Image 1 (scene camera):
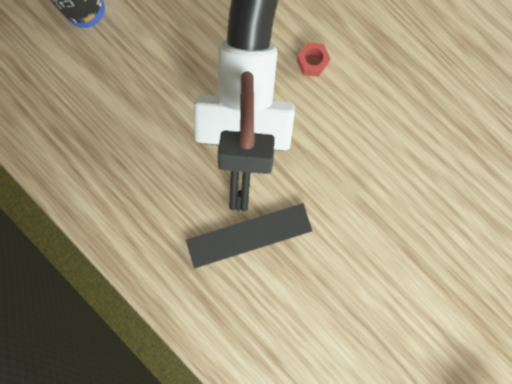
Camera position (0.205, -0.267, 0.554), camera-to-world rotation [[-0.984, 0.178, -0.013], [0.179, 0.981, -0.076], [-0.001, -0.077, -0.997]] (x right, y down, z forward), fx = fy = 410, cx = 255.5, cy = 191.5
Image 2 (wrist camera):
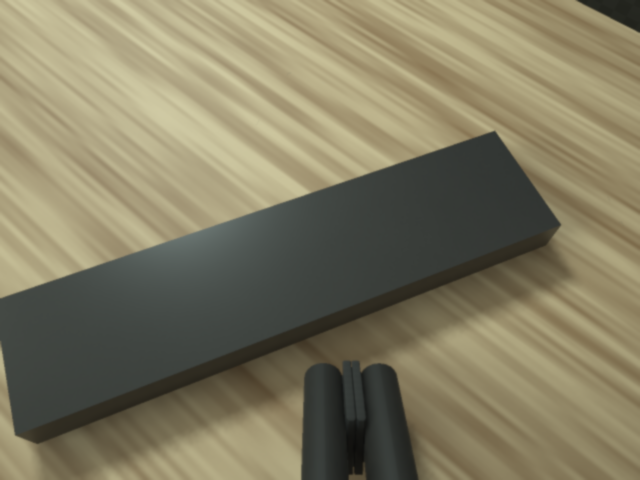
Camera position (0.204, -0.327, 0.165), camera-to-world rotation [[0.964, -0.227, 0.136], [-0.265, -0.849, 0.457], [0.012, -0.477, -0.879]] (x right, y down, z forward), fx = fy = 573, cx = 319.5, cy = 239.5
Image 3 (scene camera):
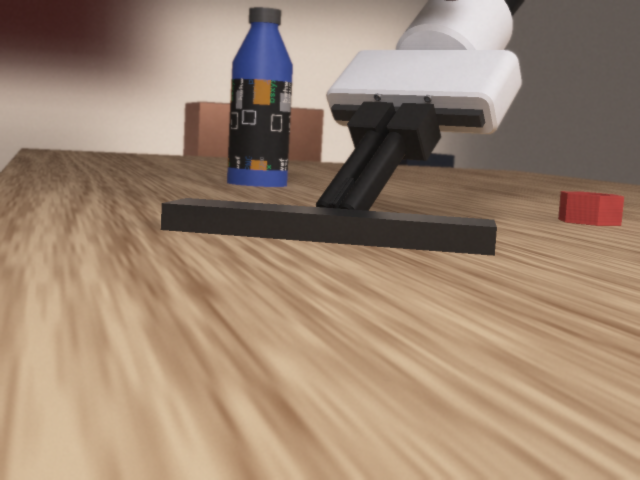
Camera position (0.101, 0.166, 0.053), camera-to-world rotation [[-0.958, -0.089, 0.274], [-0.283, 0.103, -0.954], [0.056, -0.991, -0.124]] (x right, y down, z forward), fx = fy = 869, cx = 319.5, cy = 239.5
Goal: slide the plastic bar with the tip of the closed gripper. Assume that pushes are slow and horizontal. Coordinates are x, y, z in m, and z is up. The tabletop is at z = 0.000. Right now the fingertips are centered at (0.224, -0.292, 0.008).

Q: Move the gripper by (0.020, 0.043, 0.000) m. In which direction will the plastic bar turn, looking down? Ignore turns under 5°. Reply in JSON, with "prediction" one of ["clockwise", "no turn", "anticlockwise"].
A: {"prediction": "anticlockwise"}
